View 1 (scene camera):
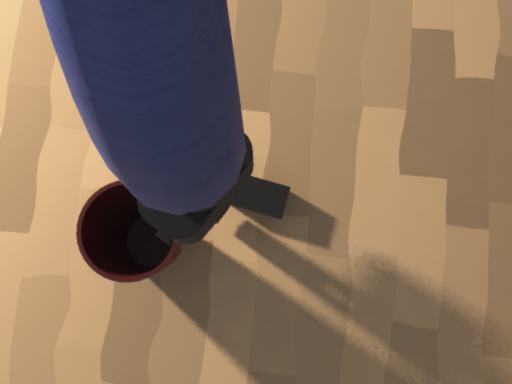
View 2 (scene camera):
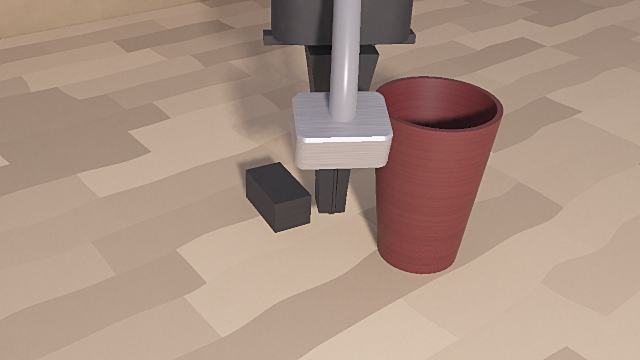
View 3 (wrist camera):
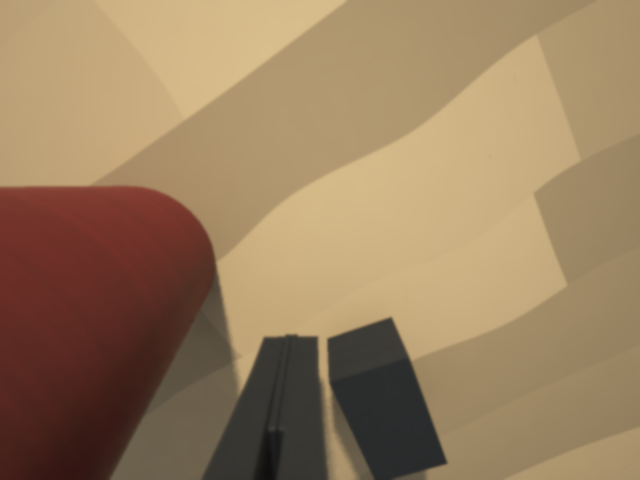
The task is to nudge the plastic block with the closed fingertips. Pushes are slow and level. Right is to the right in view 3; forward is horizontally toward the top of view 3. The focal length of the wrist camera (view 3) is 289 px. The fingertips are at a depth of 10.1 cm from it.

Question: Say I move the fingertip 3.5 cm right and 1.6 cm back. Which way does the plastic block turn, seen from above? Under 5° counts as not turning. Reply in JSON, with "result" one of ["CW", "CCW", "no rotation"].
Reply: {"result": "CW"}

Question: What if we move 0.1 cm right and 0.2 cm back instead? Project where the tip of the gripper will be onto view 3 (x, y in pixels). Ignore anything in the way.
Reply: (294, 359)

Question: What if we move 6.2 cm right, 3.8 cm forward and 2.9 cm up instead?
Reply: (561, 296)

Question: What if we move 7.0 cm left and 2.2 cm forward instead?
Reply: (78, 300)

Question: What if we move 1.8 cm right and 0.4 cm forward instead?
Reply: (342, 345)

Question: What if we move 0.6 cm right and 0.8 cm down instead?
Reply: (311, 340)

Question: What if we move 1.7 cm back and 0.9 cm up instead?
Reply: (291, 414)

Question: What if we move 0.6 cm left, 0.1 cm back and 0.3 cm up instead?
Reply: (275, 363)
